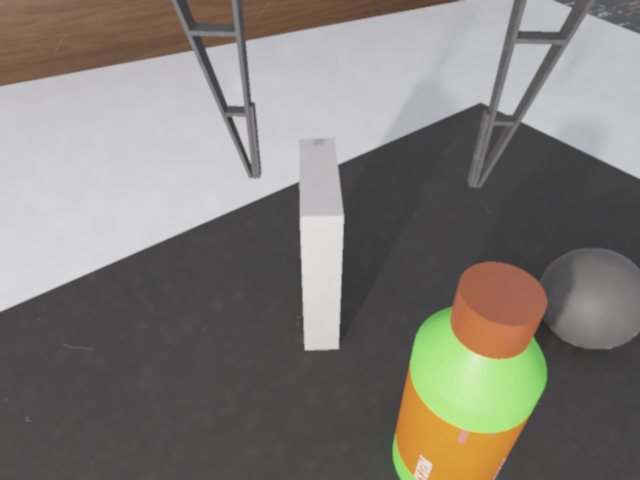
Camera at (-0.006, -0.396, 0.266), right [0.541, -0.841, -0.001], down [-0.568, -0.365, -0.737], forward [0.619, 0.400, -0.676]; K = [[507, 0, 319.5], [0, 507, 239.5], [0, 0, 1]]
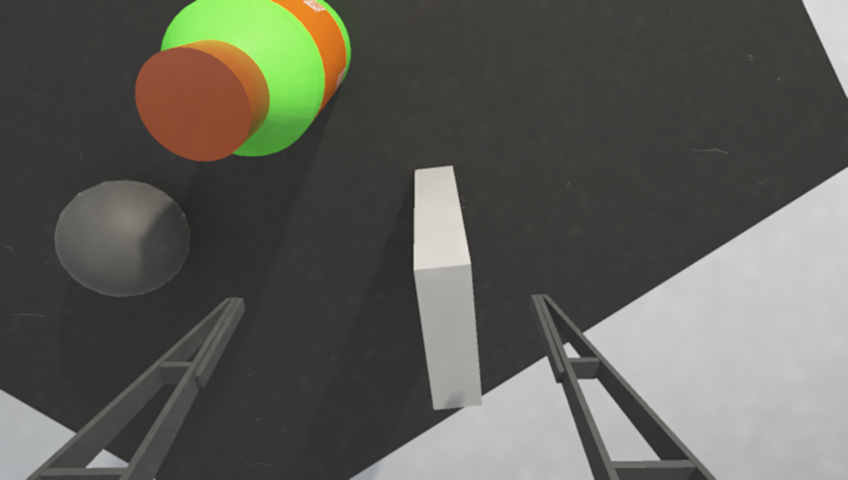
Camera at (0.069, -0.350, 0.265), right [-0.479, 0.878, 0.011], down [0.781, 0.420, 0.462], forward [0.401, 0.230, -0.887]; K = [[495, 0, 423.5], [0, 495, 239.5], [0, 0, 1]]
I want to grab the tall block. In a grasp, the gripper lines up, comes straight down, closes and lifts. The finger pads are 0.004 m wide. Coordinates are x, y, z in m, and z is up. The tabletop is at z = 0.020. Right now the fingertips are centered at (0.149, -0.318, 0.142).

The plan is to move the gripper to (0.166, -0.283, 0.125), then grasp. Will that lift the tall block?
No.
